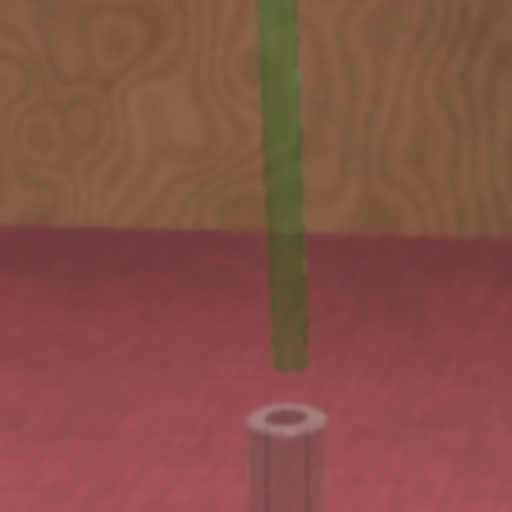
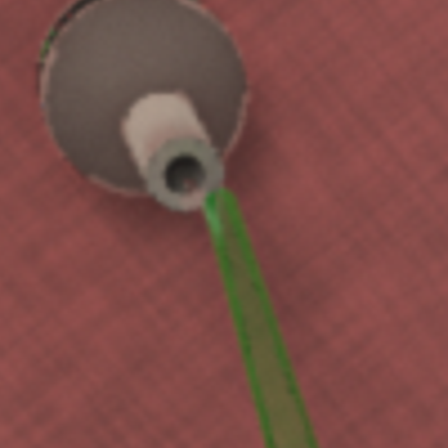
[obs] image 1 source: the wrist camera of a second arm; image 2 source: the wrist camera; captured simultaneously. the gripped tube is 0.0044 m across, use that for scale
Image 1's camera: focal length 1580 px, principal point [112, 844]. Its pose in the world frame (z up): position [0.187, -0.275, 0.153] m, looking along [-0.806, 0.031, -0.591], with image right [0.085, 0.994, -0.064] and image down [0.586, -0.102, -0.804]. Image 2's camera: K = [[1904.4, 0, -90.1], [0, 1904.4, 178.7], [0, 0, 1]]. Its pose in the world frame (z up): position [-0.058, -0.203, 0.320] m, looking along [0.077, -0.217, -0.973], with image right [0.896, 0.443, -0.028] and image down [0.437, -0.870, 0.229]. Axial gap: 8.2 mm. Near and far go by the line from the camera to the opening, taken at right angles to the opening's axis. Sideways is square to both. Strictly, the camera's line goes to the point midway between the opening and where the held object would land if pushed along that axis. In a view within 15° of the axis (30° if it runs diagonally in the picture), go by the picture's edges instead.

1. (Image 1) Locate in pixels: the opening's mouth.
[286, 417]
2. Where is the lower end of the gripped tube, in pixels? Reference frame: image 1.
[290, 366]
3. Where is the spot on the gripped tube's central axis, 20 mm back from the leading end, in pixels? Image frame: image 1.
[284, 196]
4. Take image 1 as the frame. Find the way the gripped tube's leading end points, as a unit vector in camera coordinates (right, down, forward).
[0.10, 0.83, 0.55]
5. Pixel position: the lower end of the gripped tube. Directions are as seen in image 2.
[220, 205]
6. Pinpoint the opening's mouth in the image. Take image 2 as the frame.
[184, 174]
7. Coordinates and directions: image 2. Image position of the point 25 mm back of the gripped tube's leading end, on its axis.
[237, 260]
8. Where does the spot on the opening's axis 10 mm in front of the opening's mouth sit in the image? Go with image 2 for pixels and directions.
[193, 192]
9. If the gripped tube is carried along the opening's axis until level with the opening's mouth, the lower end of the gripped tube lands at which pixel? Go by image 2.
[212, 190]
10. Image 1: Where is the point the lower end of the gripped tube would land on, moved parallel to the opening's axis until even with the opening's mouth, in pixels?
[290, 430]
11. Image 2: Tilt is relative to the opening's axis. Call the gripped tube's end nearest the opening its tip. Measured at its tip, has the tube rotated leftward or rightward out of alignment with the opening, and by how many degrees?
Rightward, 3°
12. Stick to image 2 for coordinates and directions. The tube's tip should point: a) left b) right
a
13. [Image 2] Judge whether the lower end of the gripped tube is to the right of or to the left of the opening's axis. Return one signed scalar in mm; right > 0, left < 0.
2
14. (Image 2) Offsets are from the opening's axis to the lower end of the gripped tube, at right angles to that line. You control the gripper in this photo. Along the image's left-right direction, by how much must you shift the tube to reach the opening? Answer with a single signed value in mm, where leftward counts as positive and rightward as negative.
+2 mm
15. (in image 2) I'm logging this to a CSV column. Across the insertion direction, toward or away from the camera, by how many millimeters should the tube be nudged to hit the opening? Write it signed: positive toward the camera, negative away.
4
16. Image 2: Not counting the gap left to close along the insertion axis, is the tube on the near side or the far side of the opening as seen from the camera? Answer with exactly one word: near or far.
far
